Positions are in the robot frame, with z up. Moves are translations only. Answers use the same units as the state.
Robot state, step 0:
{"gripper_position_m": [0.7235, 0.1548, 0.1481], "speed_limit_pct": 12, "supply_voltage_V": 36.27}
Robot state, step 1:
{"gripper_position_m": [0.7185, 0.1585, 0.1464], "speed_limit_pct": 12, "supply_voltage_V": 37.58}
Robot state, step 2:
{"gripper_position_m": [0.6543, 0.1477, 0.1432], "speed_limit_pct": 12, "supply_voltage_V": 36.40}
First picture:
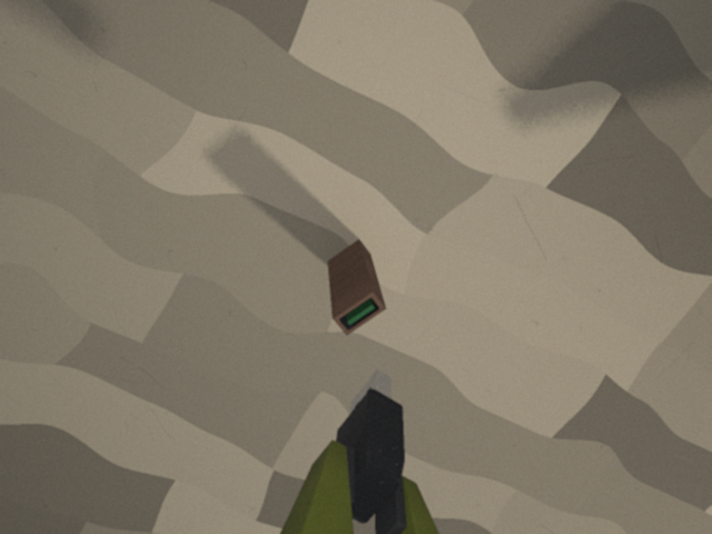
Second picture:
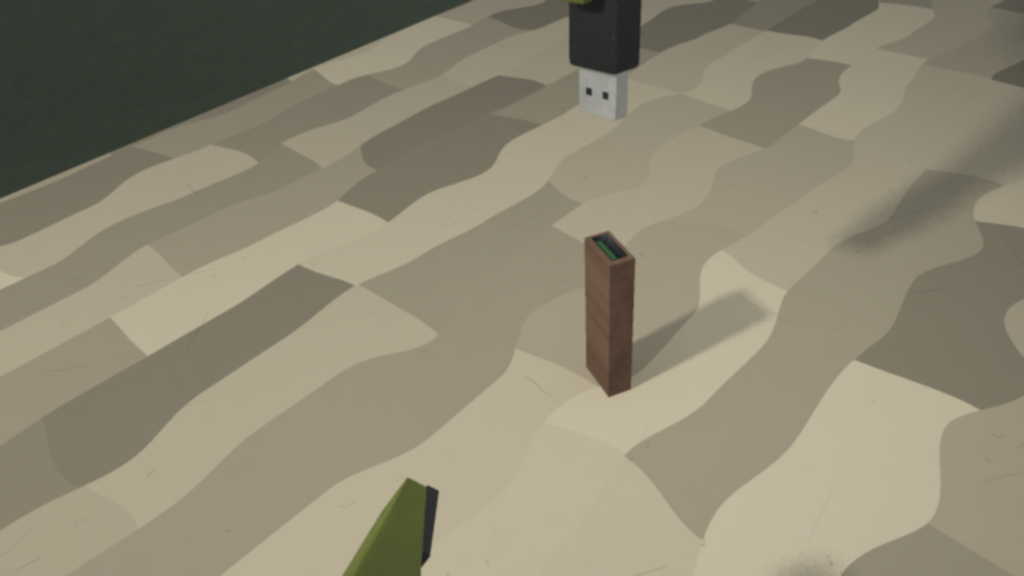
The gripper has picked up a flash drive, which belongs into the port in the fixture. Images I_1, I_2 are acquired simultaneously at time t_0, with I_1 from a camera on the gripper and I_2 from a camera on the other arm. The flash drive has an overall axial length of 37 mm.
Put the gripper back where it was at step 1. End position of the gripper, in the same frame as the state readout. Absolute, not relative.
[0.7185, 0.1585, 0.1464]
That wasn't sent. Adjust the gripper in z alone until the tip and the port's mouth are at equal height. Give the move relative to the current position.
[0.0000, 0.0000, -0.0399]
